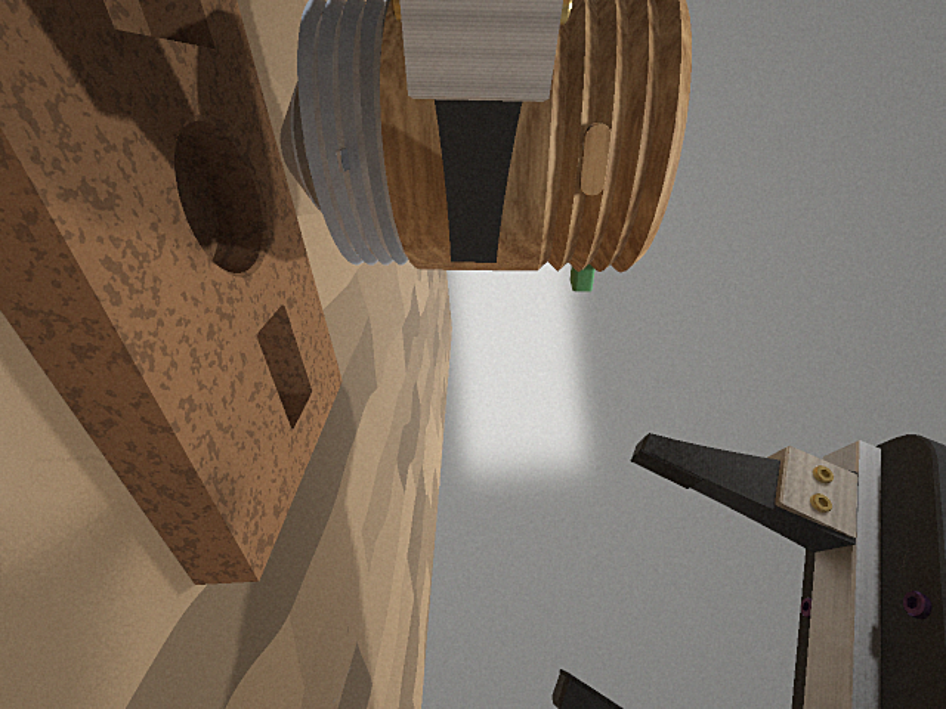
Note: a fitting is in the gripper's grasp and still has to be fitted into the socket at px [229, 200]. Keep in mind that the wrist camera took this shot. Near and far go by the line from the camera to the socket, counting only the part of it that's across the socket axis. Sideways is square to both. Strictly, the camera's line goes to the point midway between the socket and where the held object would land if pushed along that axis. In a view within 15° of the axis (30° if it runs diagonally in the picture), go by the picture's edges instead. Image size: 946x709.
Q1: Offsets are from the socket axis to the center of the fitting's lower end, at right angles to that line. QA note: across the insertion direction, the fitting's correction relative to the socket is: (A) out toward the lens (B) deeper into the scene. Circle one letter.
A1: A
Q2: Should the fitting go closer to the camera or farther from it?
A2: Closer
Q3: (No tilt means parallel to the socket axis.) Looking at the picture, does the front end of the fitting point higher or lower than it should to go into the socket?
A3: higher
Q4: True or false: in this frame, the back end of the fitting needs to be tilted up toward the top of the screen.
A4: True
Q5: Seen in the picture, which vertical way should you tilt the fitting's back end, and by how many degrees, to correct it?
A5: Up, 3°
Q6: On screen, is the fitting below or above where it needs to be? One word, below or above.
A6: above
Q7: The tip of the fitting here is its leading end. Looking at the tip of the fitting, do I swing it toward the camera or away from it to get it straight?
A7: Toward
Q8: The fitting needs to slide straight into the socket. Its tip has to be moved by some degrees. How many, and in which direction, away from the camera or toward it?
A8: 7 degrees, toward the camera.
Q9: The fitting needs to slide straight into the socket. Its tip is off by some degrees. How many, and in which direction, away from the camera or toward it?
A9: 7 degrees, away from the camera.
